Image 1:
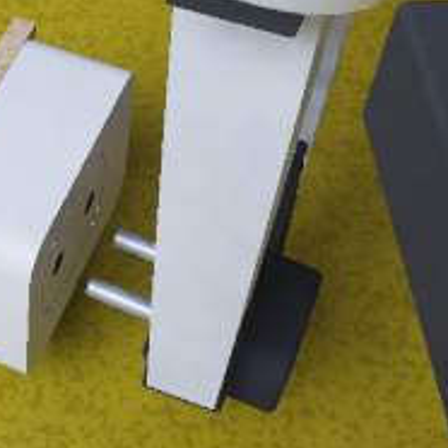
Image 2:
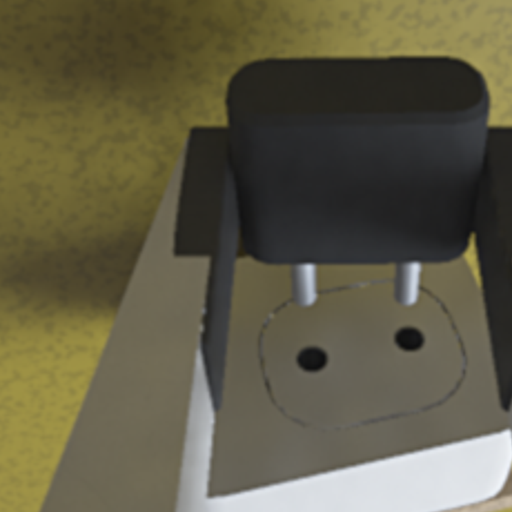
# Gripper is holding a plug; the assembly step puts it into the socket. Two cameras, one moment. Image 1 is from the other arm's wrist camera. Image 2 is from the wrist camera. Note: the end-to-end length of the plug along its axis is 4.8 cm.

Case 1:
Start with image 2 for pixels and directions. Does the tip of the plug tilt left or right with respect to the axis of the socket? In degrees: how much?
Right, 1 degree
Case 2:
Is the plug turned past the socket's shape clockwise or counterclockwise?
clockwise
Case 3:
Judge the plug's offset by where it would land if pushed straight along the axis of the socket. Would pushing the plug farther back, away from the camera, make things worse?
Yes
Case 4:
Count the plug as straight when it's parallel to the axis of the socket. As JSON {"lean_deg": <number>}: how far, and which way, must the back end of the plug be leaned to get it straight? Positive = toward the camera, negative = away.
{"lean_deg": 3}
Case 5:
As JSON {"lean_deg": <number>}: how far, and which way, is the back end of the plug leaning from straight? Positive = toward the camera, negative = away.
{"lean_deg": -3}
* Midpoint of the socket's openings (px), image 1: (74, 232)
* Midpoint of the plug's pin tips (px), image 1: (102, 260)
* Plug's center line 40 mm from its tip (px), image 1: (265, 327)
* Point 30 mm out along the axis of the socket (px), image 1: (197, 277)
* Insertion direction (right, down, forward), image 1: [-0.90, -0.31, 0.29]
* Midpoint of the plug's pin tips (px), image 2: (354, 298)
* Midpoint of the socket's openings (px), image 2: (361, 348)
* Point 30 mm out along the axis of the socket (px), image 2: (366, 243)
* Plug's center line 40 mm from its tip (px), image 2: (356, 127)
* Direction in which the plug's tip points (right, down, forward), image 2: [0.02, 0.75, 0.66]
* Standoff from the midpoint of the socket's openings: 0.75 cm
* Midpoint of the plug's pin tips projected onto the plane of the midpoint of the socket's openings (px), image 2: (353, 321)
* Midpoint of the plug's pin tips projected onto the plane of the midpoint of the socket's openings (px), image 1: (72, 249)
